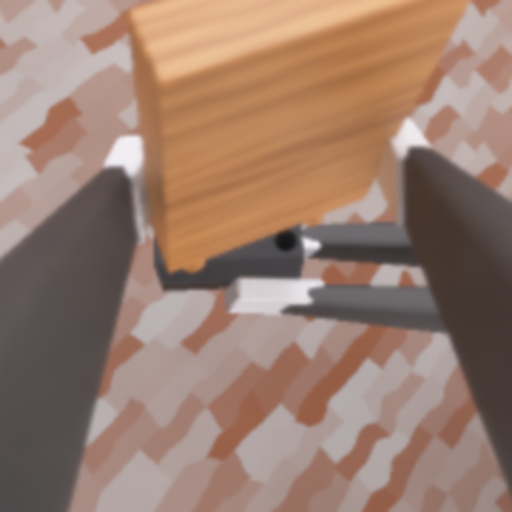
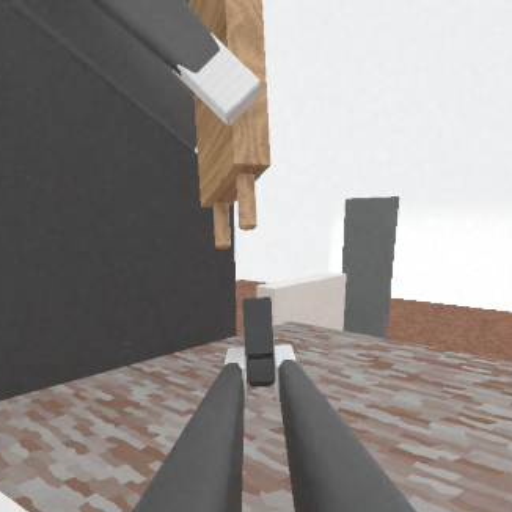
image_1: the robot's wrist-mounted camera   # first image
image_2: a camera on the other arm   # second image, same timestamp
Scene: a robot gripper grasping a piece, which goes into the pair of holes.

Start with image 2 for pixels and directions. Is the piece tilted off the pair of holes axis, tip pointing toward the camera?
No
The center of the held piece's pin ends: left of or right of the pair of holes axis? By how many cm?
0.60 cm left
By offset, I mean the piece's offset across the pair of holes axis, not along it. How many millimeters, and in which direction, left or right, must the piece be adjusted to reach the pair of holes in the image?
6.0 mm, right
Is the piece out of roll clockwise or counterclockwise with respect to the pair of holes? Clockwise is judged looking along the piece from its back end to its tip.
Counterclockwise
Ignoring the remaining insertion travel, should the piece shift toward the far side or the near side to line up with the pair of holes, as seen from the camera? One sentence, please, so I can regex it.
It should shift toward the far side.
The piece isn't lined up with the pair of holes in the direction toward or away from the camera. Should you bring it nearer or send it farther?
Farther
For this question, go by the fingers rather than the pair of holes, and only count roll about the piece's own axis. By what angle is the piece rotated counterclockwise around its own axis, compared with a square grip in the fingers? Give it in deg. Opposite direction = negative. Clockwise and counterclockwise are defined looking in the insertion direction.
20.1
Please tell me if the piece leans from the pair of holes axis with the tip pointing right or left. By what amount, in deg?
0.2 degrees right
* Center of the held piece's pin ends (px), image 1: x=251, y=237
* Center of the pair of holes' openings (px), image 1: x=228, y=243
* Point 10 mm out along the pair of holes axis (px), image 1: x=227, y=228
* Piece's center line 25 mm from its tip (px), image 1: x=262, y=191
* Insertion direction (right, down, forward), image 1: [0.02, 0.37, 0.93]
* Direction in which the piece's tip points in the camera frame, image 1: [-0.05, 0.37, 0.93]
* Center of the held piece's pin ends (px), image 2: x=234, y=239
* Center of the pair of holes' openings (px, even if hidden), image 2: x=257, y=305
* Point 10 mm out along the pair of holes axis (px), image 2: x=255, y=274
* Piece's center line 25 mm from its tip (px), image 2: x=229, y=156
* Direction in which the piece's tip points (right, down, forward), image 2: [0.06, 1.00, 0.08]
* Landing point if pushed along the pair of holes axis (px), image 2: x=238, y=304
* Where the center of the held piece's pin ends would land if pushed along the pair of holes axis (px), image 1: x=251, y=266
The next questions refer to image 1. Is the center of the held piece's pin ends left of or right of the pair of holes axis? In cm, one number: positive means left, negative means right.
-0.51
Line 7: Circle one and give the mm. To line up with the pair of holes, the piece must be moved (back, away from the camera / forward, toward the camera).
Back, away from the camera, 5.8 mm
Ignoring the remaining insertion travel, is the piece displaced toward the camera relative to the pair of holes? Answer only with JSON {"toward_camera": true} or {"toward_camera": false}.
{"toward_camera": true}
